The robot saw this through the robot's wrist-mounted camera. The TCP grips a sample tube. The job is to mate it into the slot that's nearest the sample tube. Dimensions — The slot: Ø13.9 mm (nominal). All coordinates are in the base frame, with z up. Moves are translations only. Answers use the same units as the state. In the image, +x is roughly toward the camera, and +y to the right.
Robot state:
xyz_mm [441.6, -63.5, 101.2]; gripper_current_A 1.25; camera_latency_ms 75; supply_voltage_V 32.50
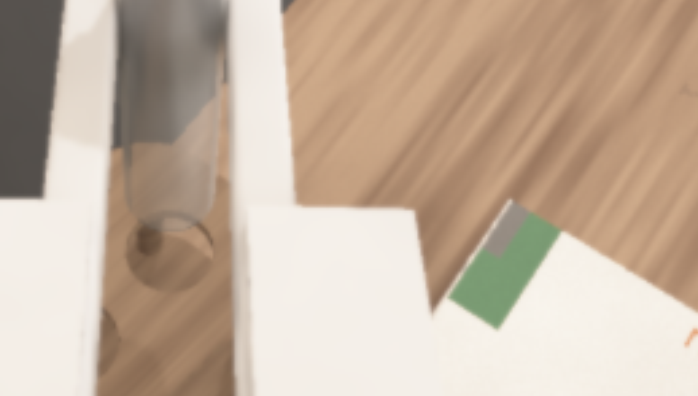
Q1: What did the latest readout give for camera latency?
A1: 75 ms
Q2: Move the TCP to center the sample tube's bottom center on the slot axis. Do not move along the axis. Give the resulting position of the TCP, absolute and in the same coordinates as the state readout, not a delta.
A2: [441.6, -63.3, 101.2]
